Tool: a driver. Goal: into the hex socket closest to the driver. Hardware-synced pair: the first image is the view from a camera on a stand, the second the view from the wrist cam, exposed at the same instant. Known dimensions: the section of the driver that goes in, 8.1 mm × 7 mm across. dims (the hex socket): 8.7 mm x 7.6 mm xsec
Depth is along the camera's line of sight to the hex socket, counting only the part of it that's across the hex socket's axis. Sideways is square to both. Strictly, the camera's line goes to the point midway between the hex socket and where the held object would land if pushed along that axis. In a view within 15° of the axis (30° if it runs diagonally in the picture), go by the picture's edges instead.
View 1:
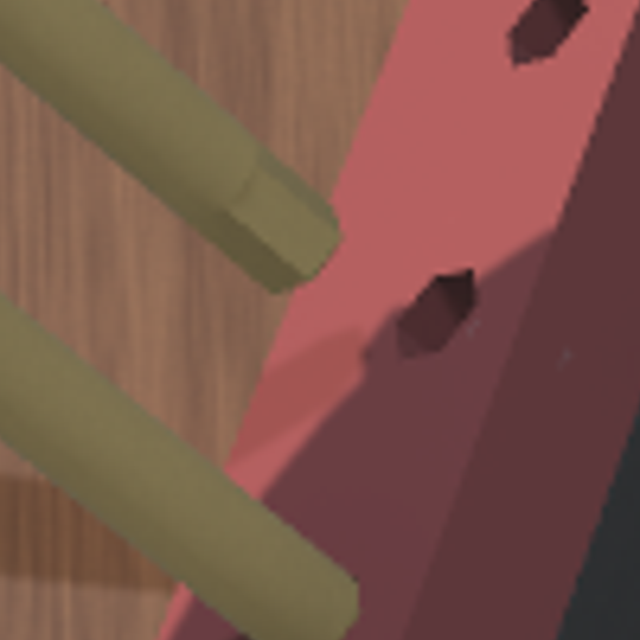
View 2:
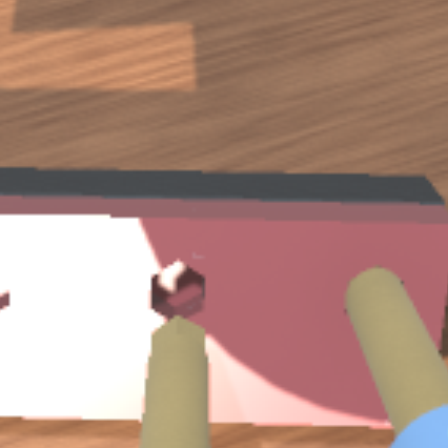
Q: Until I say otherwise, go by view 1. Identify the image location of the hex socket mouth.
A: (436, 314)
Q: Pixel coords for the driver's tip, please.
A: (308, 255)
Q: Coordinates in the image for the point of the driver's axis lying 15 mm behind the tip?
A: (171, 137)
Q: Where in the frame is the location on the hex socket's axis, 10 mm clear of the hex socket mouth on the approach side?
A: (347, 238)
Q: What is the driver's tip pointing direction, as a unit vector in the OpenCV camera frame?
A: [0.70, 0.55, 0.45]
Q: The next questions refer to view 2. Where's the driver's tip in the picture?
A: (178, 343)
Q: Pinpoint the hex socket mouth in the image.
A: (177, 293)
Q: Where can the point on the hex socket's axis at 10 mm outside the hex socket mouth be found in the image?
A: (178, 311)
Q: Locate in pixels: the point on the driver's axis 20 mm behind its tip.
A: (177, 390)
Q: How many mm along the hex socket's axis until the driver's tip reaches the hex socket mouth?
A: 9.7 mm
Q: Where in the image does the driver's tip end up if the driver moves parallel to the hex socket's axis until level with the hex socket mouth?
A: (178, 325)
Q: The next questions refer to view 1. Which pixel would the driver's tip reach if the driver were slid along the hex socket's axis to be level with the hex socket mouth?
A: (393, 327)
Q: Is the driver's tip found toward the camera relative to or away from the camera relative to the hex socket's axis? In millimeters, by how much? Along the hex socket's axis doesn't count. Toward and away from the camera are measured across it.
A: 3.4 mm away
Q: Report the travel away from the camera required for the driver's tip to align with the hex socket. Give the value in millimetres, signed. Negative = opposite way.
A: -3.4
